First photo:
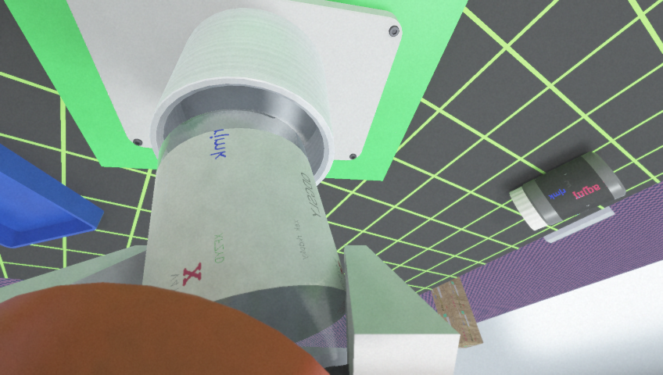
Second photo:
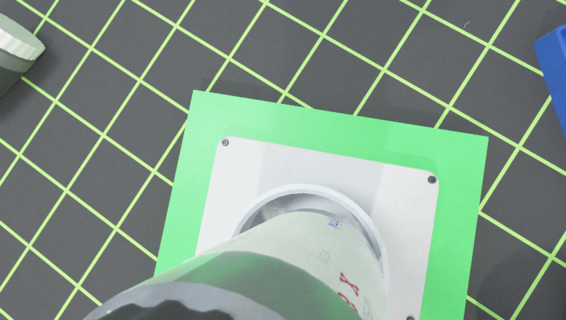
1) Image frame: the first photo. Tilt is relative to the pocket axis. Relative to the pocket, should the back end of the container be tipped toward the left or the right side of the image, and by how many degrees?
Toward the left side, 10 degrees
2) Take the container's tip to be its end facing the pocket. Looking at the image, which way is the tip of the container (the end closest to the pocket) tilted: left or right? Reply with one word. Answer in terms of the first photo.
left
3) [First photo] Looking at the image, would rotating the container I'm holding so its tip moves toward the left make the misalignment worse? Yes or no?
Yes
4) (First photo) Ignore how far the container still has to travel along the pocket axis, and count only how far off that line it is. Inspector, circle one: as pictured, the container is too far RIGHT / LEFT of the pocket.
Left
